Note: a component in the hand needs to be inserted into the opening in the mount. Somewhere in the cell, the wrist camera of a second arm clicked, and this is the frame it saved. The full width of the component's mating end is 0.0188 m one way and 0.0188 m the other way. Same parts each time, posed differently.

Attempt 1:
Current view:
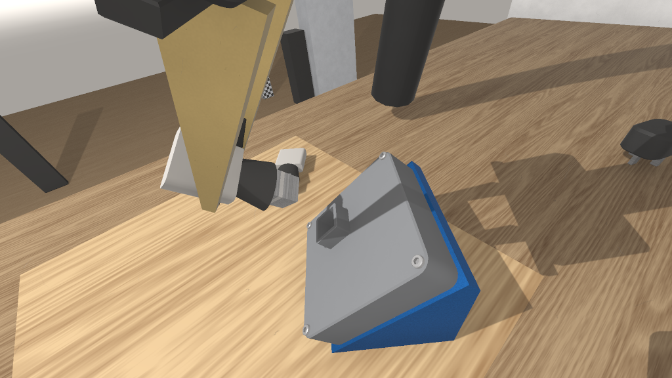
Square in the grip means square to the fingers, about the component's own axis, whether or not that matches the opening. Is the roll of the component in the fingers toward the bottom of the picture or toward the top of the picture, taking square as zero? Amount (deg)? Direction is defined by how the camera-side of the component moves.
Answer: 12° down
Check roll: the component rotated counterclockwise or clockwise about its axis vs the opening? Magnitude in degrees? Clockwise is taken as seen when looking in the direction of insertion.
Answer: 22° clockwise
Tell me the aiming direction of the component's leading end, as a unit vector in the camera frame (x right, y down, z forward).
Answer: [0.73, 0.27, 0.63]

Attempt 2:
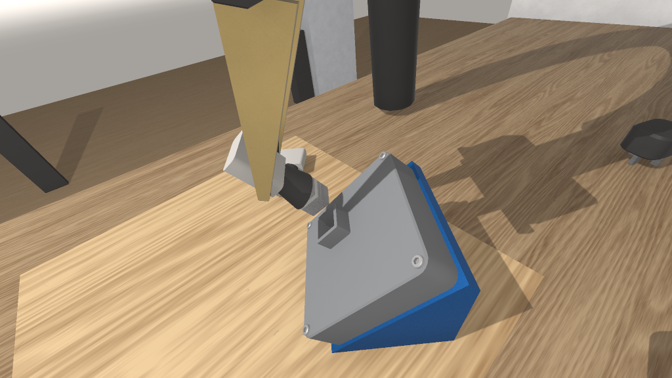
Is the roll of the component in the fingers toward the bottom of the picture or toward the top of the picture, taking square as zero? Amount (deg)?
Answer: 0°
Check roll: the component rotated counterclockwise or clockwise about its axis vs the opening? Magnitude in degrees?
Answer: 0°
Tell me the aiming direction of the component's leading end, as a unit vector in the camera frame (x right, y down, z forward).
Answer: [0.70, 0.47, 0.54]

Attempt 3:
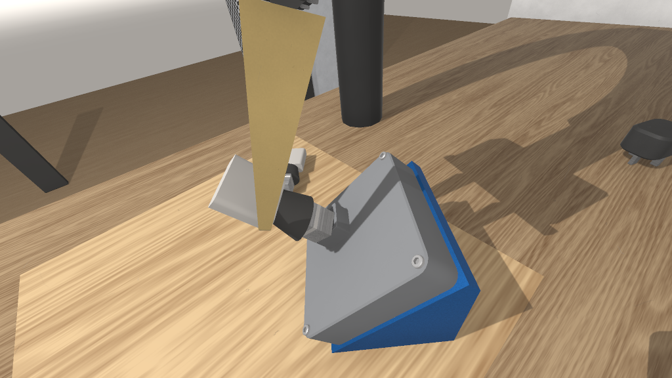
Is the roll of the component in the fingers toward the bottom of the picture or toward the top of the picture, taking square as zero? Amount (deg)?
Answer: 29° down
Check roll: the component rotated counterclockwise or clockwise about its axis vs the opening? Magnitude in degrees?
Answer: 16° clockwise
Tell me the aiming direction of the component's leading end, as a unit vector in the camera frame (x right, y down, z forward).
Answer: [0.77, 0.44, 0.46]

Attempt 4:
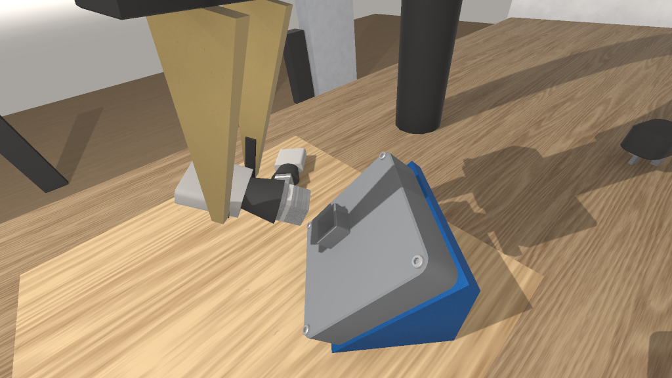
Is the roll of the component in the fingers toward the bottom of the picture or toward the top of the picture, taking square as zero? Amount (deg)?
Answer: 3° down
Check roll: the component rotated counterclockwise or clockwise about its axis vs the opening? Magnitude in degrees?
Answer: 6° clockwise
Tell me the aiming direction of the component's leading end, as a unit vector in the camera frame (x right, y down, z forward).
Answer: [0.92, 0.27, 0.28]

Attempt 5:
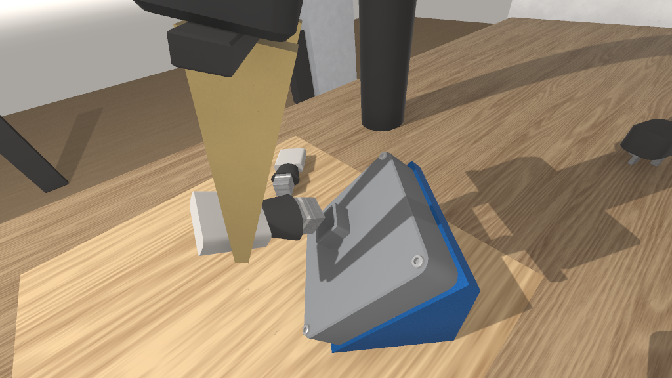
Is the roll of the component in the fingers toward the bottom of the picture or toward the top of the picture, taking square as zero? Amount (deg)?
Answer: 2° down
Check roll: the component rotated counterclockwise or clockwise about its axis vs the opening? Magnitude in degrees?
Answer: 2° counterclockwise
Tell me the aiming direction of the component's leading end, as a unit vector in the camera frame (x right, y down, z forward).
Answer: [0.76, 0.01, 0.65]
